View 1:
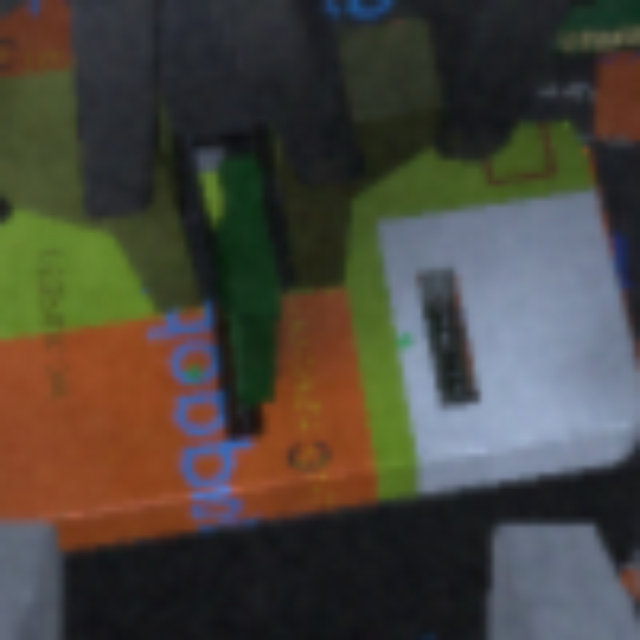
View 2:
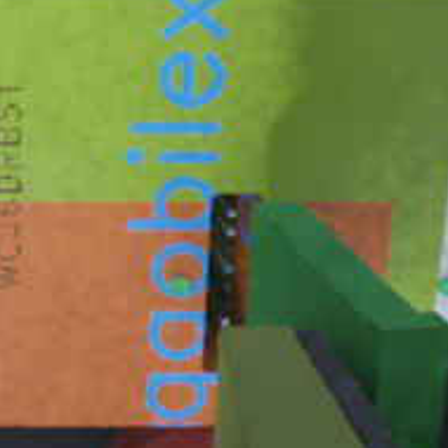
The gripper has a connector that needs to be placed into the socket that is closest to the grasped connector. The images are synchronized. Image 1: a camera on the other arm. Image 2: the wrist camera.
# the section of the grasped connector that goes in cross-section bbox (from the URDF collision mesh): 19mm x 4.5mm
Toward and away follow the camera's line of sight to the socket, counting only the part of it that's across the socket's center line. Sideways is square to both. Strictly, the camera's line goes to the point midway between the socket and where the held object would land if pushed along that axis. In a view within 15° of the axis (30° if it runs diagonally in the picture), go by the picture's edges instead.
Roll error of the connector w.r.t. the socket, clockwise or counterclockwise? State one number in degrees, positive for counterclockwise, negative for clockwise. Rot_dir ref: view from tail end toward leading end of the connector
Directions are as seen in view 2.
0

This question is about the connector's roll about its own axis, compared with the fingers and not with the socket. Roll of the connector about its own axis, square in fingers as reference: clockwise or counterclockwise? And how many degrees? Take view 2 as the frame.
0°

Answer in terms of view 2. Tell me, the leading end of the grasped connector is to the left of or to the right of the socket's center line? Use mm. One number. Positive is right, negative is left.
+2.8

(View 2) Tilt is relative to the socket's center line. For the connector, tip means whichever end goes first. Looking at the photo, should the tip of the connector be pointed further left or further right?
It should be pointed further right.
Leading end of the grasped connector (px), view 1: (249, 337)
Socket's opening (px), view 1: (237, 368)
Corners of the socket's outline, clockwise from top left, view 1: (208, 303), (248, 297), (266, 436), (225, 442)
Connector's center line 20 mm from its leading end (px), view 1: (248, 253)
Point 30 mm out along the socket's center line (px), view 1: (206, 251)
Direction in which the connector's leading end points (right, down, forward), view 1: [-0.08, 0.49, 0.87]
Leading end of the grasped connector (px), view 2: (268, 293)
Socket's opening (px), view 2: (232, 285)
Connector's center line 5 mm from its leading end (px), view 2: (290, 320)
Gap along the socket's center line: 4.6 mm
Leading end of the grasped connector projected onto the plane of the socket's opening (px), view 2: (255, 270)
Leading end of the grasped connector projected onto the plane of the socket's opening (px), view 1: (253, 353)
